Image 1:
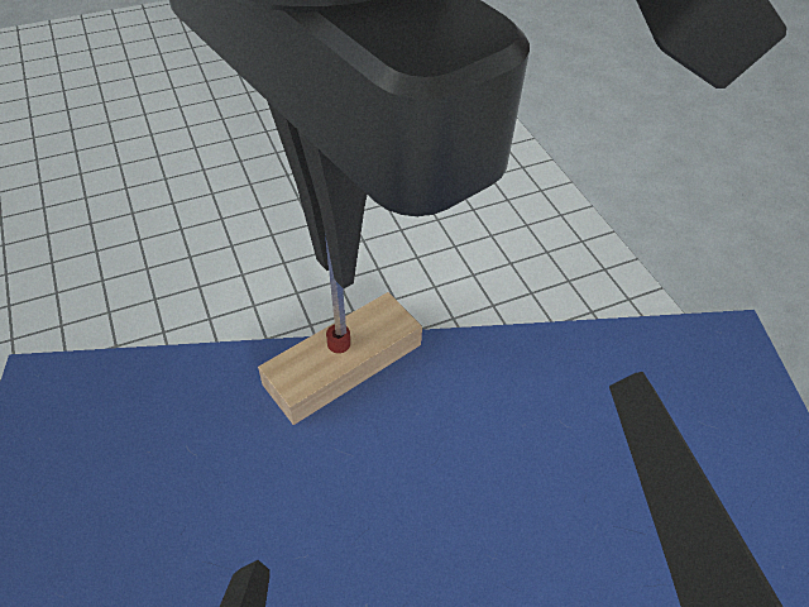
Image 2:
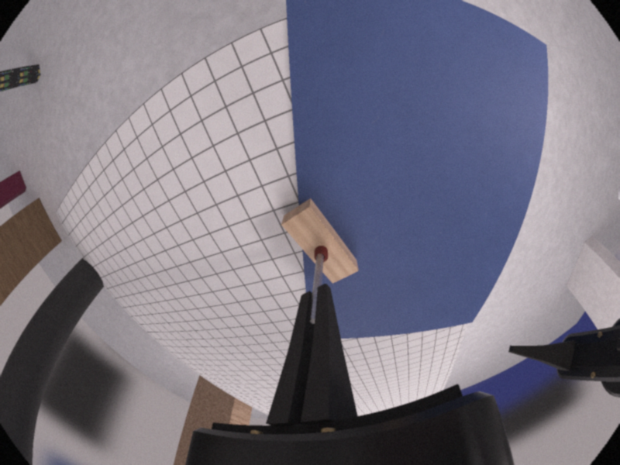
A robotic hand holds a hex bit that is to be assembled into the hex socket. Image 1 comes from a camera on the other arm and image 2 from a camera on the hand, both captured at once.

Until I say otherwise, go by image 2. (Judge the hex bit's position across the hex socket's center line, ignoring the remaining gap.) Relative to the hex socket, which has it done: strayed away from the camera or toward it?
toward
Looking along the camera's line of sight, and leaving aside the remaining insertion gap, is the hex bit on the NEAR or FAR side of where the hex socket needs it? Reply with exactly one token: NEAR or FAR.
NEAR
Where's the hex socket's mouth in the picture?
(321, 257)
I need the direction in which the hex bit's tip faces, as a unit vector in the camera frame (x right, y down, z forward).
[0.09, -0.53, 0.84]
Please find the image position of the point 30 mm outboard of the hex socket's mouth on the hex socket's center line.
(321, 284)
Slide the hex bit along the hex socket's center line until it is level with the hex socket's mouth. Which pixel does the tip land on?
(320, 255)
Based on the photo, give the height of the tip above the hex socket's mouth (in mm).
0
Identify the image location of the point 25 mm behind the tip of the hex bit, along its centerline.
(318, 278)
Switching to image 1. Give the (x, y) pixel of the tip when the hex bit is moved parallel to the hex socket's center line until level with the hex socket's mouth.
(341, 331)
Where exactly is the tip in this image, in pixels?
(341, 331)
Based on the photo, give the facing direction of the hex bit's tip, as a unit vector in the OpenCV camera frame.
[0.00, 0.67, 0.74]
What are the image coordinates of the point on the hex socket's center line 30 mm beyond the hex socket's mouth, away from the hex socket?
(334, 290)
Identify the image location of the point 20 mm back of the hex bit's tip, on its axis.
(338, 301)
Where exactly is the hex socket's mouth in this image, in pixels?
(338, 333)
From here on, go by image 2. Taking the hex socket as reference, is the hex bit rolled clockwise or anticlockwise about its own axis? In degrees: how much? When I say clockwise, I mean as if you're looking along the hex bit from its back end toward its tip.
Unclear from this view: probably between 5 deg clockwise and 25 deg anticlockwise. A closer look or another angle would help.
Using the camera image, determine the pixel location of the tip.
(320, 256)
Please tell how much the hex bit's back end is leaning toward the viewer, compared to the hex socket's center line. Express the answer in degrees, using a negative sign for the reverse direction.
-1
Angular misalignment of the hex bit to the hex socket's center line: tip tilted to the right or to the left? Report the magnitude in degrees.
3 deg right
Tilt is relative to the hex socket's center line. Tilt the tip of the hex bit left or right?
Left
